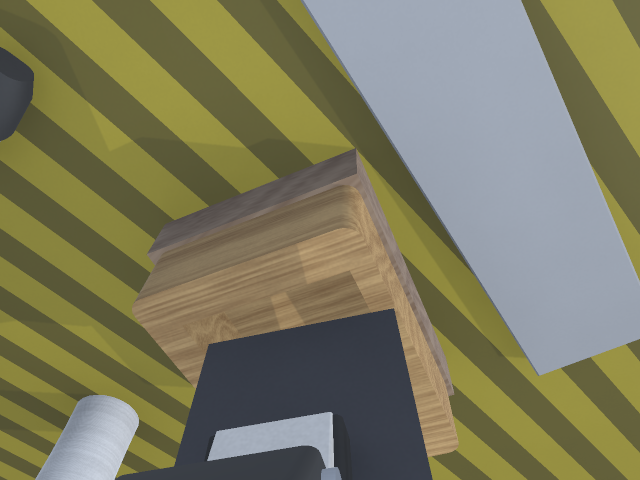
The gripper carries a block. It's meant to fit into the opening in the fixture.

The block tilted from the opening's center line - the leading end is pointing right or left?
Left
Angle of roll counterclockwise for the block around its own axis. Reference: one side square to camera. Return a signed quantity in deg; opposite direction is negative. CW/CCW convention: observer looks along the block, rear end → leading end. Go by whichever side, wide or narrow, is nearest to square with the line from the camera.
13
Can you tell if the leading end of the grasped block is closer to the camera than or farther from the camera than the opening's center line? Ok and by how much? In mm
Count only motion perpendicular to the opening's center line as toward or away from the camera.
2.6 mm farther
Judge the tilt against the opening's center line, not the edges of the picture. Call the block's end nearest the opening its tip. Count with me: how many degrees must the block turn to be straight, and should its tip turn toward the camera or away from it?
3 degrees, toward the camera.
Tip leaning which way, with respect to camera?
Away from the camera.
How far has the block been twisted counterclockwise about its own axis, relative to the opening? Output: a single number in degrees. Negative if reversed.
-10
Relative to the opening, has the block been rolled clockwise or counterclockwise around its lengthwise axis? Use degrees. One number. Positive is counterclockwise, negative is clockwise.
-10
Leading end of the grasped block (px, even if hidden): [321, 390]
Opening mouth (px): [302, 361]
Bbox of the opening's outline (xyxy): [182, 270, 413, 432]
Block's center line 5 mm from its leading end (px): [321, 406]
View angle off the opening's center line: 47°
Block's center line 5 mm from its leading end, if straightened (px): [320, 407]
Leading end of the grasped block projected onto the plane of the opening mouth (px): [322, 370]
